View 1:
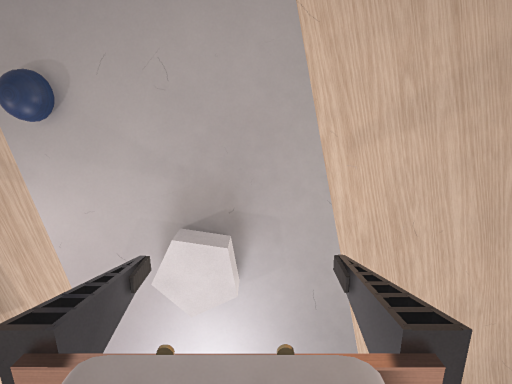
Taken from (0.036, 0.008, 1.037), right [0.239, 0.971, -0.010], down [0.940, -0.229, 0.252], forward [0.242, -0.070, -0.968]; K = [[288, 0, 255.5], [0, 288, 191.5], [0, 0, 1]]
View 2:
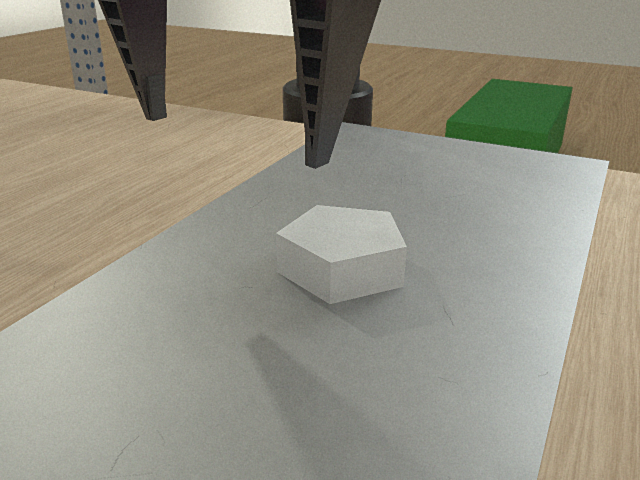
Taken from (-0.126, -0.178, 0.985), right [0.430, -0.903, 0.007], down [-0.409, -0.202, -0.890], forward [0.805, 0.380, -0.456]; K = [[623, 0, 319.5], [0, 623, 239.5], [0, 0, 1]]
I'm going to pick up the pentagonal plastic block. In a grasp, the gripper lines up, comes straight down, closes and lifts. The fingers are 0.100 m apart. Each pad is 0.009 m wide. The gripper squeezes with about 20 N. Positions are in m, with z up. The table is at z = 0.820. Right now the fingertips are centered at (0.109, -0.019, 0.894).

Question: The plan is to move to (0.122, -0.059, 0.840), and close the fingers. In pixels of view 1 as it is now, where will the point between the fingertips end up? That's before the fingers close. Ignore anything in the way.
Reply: (199, 254)

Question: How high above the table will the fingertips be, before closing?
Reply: 0.020 m

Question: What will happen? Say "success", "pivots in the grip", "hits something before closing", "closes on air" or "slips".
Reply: success

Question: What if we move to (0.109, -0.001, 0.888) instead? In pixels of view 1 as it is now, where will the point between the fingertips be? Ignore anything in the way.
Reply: (274, 250)

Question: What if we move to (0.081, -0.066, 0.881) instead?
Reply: (153, 227)

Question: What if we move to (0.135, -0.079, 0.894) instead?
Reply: (155, 323)

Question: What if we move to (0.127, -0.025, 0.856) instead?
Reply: (243, 260)

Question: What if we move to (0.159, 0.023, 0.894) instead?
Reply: (333, 323)

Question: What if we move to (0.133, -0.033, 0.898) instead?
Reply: (228, 310)

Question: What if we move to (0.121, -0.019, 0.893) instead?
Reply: (247, 281)
